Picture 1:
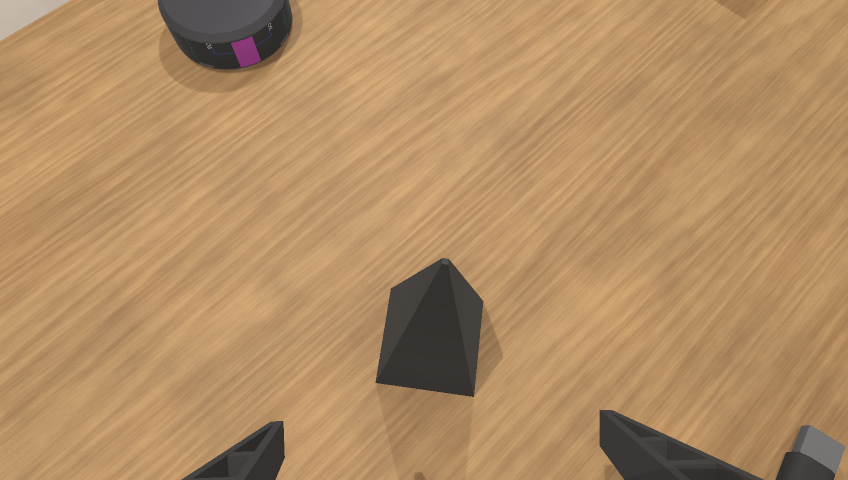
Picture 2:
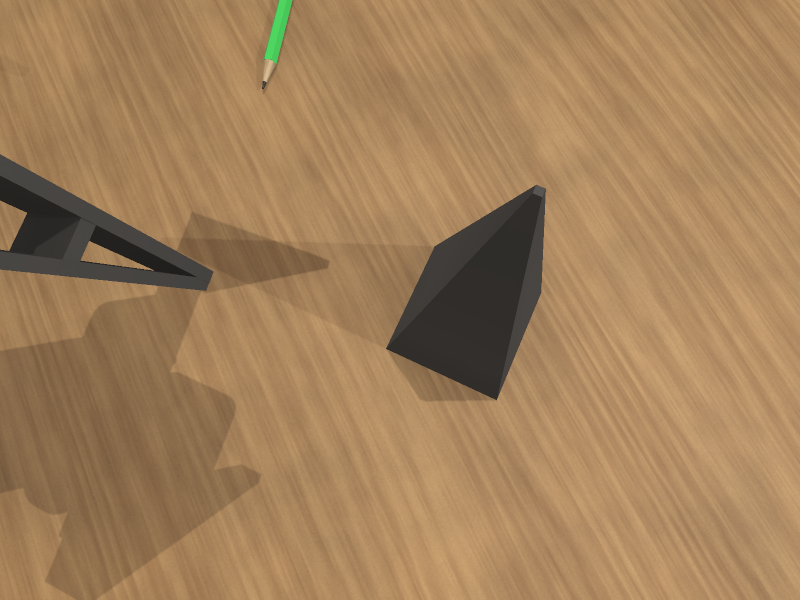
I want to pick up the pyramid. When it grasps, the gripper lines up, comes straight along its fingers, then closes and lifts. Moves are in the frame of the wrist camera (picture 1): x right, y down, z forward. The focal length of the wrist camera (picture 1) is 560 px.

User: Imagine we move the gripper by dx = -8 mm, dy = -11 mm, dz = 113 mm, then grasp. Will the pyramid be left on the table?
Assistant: No
